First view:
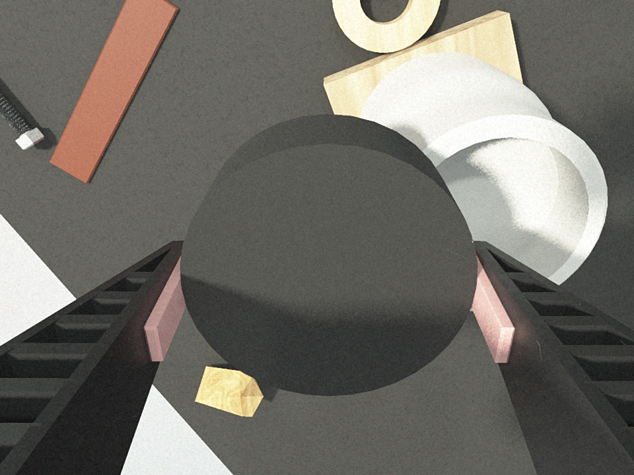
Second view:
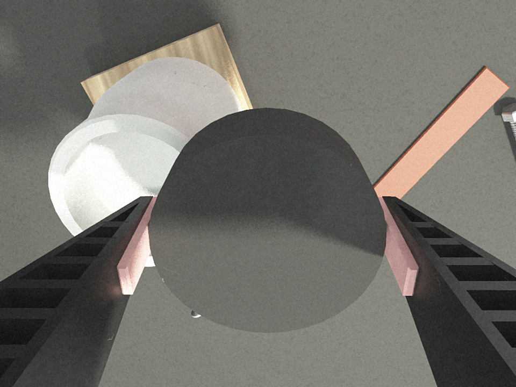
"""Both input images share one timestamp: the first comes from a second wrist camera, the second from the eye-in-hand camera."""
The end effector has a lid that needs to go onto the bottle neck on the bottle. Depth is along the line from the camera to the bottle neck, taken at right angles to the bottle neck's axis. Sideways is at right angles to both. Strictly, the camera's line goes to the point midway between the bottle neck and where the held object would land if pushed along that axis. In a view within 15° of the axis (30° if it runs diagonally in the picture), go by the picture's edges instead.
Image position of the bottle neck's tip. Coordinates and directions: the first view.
(495, 224)

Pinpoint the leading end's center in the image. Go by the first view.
(328, 237)

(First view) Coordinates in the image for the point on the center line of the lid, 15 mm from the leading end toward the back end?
(328, 270)

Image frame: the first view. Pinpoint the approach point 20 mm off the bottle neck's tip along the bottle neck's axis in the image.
(523, 266)

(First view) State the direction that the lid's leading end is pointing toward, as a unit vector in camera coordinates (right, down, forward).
[0.01, -0.46, 0.89]

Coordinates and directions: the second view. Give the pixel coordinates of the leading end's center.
(267, 205)

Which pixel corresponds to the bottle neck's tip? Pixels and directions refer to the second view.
(134, 199)

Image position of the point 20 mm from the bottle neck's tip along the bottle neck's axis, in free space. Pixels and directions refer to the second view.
(113, 234)

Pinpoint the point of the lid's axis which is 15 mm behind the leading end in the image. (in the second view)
(267, 233)

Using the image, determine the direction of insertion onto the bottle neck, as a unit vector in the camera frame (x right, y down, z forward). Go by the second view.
[0.01, -0.46, 0.89]

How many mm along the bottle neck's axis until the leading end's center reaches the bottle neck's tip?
5.2 mm

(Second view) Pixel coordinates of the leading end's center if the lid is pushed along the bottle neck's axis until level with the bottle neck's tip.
(267, 196)

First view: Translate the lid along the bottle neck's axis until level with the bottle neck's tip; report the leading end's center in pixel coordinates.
(328, 227)

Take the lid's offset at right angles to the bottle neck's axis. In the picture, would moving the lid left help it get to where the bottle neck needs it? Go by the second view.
Yes

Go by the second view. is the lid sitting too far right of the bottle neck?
yes

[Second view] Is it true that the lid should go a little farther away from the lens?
Yes

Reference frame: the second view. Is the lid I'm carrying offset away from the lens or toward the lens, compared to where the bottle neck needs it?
It's offset toward the lens.

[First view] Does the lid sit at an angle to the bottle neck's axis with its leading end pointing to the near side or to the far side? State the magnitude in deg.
0 deg
